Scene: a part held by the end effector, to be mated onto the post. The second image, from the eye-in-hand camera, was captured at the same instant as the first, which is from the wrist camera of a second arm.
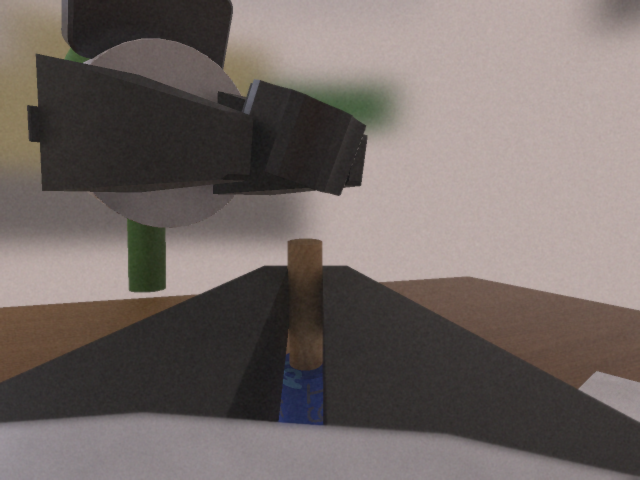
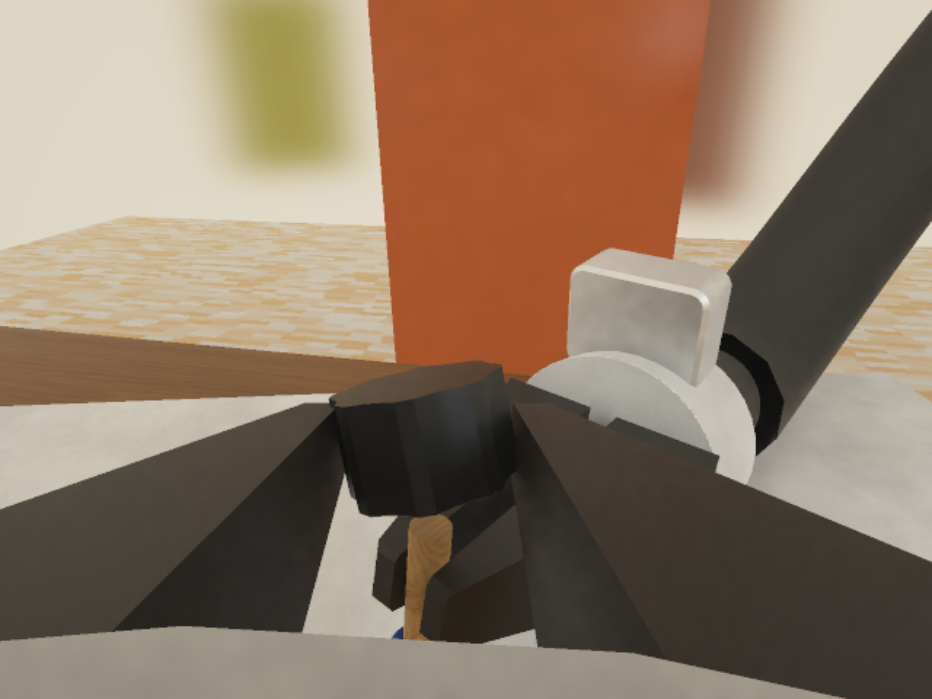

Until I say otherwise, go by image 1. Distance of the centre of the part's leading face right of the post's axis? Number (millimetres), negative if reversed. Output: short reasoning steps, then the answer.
Leading end at (284, 175), post at (304, 241)
Gap along the axis ≈ 16.5 mm
Pushed straight on, it lands at (285, 237)
Its miss has a component of 18.8 px left
Scale that way ≈ 3.83 px/mm
Offset = 18.8 / 3.83 = 4.9 mm
Answer: -4.9

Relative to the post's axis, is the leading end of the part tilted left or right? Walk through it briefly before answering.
Leading end at (284, 175)
10 mm back along its center line: (297, 138)
If it were straight, that would be at (284, 135)
The difference has a component of 13.5 px right
At about 3.91 px/mm, that's 13.5 / 3.91 = 3.5 mm
Its rear end leans asin(3.5 / 10) = 20° that way, so its leading end points left
Answer: left

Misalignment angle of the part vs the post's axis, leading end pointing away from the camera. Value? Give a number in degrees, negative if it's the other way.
2

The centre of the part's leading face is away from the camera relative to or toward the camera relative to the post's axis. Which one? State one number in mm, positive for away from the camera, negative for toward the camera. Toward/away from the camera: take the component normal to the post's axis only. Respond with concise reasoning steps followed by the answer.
Image 1: leading end at (284, 175), post at (304, 241)
Image 2: leading end at (435, 480), post at (430, 526)
Let g be the gap along the axis, d the offset away from image 1's camera, and s the offset to the right in image 1
s ≈ -4.9 mm
In image 1 it looks 17.4 mm out along the axis: 0.98 g + 0.19 d = 17.4
In image 2 it looks 8.0 mm out along the axis: 0.78 g - 0.5 d + 0.37 s = 8.0
Solving: g = 16.6 mm, d = 6.2 mm
Answer: 6.2

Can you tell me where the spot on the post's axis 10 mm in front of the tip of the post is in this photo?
(304, 202)

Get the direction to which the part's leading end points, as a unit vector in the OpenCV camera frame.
[-0.35, 0.92, 0.19]

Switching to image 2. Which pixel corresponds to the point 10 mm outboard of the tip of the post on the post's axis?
(433, 485)

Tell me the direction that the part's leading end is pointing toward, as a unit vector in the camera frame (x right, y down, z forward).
[0.19, 0.97, 0.13]

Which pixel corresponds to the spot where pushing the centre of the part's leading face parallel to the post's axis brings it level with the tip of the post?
(430, 553)

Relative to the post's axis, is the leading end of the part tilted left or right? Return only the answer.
right

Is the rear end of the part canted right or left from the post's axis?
left

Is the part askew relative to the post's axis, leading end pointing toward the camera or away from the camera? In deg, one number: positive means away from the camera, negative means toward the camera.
-14

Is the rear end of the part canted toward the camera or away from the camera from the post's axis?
away
